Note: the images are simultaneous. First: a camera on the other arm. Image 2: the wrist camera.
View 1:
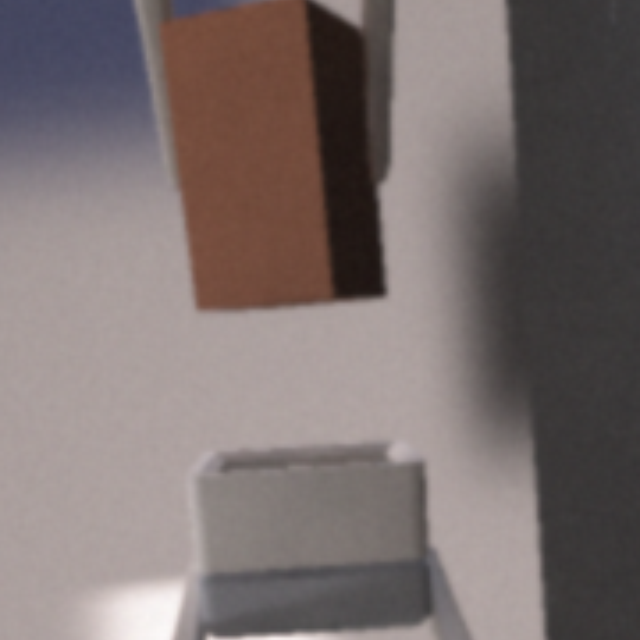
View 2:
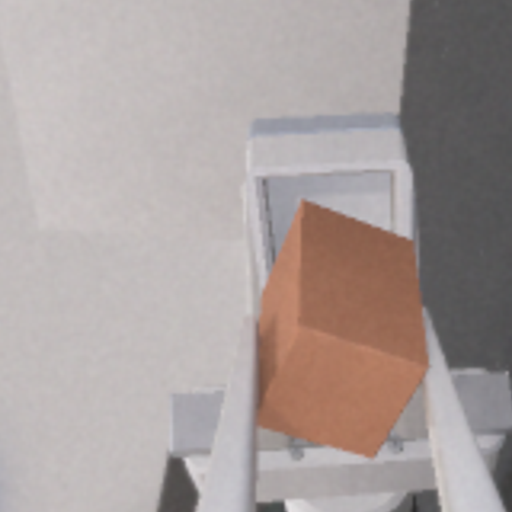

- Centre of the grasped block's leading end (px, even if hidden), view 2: [336, 266]
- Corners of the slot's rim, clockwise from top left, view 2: [262, 182], [395, 175], [396, 286], [275, 293]
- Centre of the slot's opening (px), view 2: [333, 237]
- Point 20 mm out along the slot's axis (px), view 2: [337, 290]
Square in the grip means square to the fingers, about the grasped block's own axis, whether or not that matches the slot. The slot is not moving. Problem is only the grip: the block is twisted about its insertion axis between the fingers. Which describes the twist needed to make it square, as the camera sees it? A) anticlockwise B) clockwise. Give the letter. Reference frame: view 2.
A
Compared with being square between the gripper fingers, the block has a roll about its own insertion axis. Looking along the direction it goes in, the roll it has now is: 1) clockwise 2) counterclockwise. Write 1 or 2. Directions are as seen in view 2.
1
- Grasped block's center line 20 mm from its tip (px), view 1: [280, 163]
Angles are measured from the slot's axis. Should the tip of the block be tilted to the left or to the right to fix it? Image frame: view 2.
The tip should be tilted to the left.
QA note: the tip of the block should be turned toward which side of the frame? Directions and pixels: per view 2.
Left
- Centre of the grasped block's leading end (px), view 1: [295, 304]
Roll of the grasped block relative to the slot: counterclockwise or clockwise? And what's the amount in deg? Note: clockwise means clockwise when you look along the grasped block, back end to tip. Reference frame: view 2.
Clockwise, 25°
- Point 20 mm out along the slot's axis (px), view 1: [295, 319]
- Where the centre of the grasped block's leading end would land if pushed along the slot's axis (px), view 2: [331, 207]
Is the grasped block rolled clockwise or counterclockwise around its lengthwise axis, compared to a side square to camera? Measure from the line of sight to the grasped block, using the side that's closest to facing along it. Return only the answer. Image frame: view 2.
Clockwise
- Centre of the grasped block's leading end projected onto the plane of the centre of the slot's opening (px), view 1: [306, 451]
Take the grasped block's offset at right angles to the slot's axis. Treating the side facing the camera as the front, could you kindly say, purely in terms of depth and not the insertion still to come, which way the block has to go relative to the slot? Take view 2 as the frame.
Toward the back
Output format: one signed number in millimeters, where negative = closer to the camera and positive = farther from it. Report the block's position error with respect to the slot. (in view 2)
-7
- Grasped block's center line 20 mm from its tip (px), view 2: [337, 330]
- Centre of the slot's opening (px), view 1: [305, 456]
